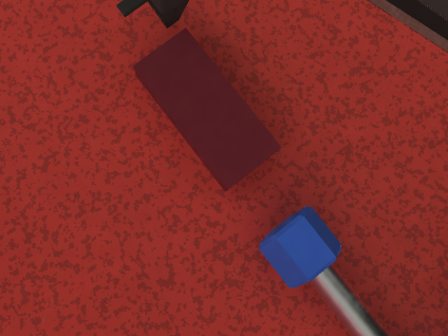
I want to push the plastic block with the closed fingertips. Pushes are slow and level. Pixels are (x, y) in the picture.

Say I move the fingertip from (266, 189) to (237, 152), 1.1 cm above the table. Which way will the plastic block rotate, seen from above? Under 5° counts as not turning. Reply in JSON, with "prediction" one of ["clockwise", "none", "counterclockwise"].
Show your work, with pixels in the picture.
In the picture, it goes mostly up.
The center of mass is at (205, 110).
The push's line passes through the center of mass.
Pushing up, through the center of mass, slides it with almost no turn.
Answer: {"prediction": "none"}
